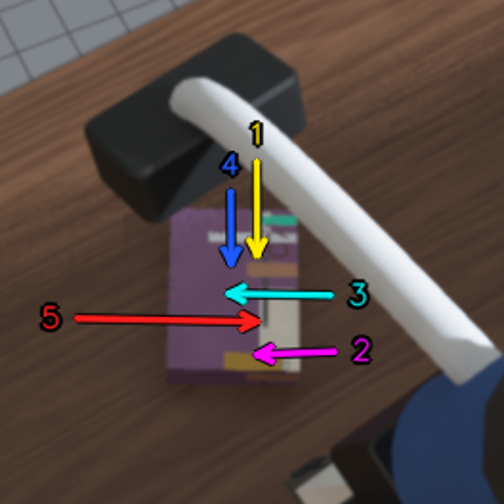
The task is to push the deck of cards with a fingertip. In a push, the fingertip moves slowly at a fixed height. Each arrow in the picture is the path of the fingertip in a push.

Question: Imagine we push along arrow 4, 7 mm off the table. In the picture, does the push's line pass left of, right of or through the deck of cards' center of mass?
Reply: Through it

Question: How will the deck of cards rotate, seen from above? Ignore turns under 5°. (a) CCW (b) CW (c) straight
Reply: c
